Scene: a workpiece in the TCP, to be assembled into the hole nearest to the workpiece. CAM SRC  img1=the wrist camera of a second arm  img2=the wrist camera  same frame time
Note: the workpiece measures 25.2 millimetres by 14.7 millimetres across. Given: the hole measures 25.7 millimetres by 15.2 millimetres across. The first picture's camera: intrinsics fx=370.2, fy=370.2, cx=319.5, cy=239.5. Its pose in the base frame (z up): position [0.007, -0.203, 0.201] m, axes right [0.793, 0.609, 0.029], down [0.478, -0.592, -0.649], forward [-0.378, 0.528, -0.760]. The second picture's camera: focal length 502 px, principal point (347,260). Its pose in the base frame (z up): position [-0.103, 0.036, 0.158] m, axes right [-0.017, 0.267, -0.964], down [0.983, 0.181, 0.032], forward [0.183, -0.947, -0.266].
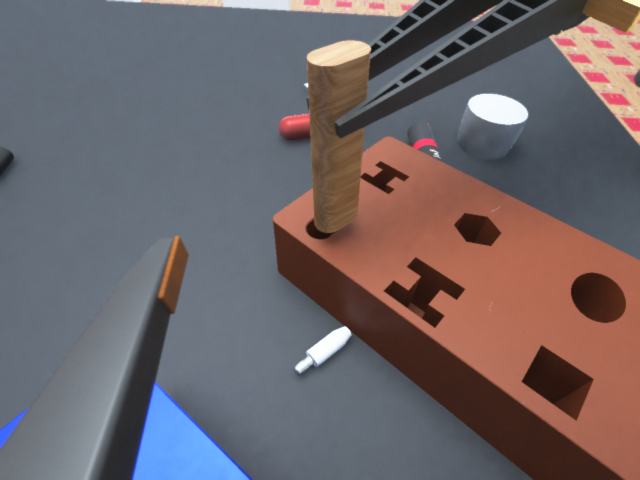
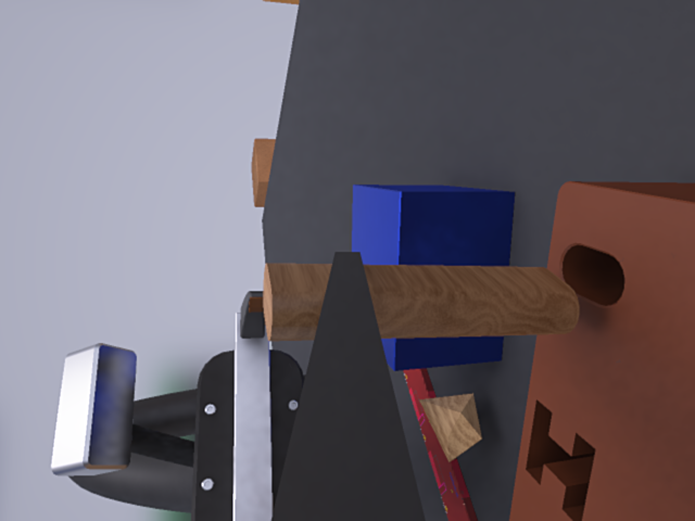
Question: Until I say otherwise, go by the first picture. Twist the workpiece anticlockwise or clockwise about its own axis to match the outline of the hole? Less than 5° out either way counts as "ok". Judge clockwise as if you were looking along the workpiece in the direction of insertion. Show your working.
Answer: Across its tip, its midline runs from (317,228) to (354,207)
Matched to the hole, that would run from (320,231) to (351,205)
So it's rolled about 10° clockwise
Final answer: Anticlockwise
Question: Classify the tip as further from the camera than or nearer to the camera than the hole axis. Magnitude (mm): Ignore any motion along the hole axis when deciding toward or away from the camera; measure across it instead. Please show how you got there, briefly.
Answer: The first picture: tip at (336,218), hole at (326,223)
The second picture: tip at (551,299), hole at (589,274)
Let g be the gap along the axis, d the offset away from the first picture's camera, and s the offset to the right in the first picture
s ≈ 5.2 mm
In the first picture it looks 3.0 mm out along the axis: 0.68 g + 0.73 d - 0.01 s = 3.0
In the second picture it looks 10.7 mm out along the axis: 0.75 g - 0.62 d - 0.22 s = 10.7
Solving: g = 10.9 mm, d = -5.9 mm
Final answer: Nearer, 5.9 mm
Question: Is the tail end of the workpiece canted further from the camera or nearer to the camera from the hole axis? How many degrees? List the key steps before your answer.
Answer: If it were straight, the workpiece would be seen about 44° from end-on
It's seen about 44° from end-on
Its tail end leans 44 - 44 = 0°
Final answer: 0°
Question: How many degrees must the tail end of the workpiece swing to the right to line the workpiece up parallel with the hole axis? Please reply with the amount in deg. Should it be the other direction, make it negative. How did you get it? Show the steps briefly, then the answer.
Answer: Tip at (336,218)
50 mm back along its center line: (337,135)
If it were straight, that would be at (343,136)
The difference has a component of 5.9 px to the left
At about 2.35 px/mm, that's 5.9 / 2.35 = 2.5 mm
Its tail end leans asin(2.5 / 50) = 3° that way, so its tip points to the right
Final answer: 3
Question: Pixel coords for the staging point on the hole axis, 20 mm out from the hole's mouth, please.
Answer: (327,196)
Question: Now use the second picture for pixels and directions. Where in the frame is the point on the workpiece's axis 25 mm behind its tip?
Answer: (475,299)
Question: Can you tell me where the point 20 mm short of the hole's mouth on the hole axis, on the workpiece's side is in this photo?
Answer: (531,277)
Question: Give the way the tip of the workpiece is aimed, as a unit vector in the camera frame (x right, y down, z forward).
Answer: [0.97, 0.02, 0.25]
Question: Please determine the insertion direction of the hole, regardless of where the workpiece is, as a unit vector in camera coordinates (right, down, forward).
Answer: [0.96, -0.03, 0.27]
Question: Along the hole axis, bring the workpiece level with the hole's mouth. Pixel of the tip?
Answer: (581,297)
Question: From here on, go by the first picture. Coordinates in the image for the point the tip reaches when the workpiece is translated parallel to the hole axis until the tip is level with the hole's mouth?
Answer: (335,231)
